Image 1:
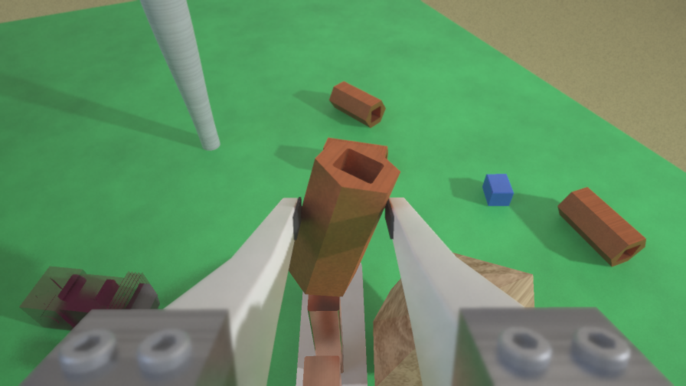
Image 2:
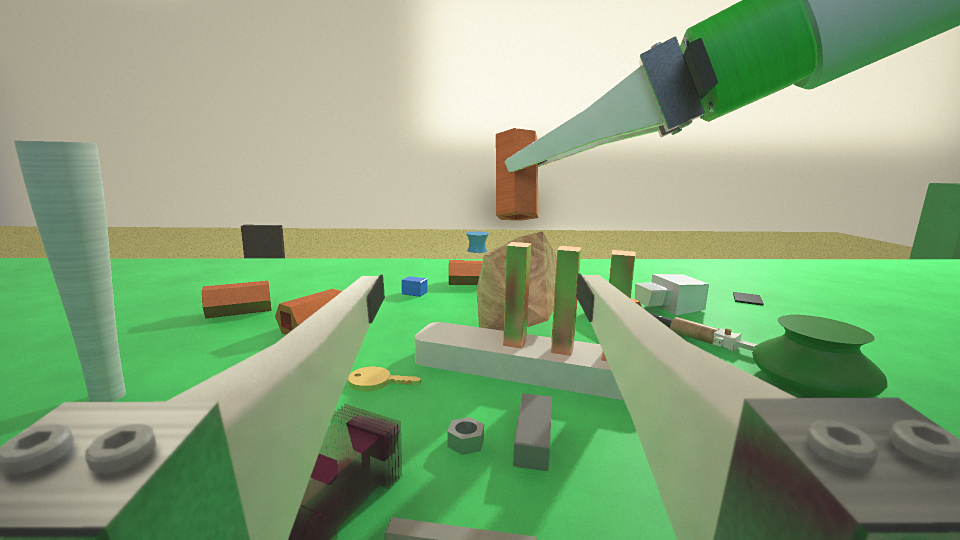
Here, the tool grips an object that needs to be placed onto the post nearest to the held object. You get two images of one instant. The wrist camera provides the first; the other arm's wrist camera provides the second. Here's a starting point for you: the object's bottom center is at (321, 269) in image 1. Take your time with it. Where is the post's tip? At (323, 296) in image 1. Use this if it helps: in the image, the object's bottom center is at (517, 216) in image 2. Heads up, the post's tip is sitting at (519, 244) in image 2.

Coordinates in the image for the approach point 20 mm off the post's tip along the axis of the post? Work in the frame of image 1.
(320, 268)

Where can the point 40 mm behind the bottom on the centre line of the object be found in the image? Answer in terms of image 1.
(350, 188)

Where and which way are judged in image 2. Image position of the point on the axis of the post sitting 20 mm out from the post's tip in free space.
(520, 211)

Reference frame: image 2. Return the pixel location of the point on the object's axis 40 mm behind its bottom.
(517, 151)

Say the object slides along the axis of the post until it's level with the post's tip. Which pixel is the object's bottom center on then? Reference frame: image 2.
(516, 244)

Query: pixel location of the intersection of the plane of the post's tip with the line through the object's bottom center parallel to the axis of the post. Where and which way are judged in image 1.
(324, 292)

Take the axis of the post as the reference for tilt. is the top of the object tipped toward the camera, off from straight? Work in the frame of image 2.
no

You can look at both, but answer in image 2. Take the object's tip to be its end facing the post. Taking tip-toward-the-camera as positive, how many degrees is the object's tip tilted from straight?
18 degrees

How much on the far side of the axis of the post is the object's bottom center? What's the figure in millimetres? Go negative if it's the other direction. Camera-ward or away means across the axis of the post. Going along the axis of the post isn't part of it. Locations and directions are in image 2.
+0.4

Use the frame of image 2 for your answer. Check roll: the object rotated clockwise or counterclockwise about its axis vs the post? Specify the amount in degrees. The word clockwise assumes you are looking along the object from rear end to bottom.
Clockwise, 24 degrees

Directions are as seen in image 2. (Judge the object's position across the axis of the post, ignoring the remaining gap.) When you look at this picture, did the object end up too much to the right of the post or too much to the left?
left

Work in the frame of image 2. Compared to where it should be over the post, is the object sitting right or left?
left

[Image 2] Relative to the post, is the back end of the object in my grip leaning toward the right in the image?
No

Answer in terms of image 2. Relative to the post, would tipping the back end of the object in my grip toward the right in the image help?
Yes

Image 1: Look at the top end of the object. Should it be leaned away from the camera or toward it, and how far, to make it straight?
Toward the camera, 5 degrees

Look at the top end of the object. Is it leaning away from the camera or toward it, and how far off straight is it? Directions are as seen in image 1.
Away from the camera, 5 degrees
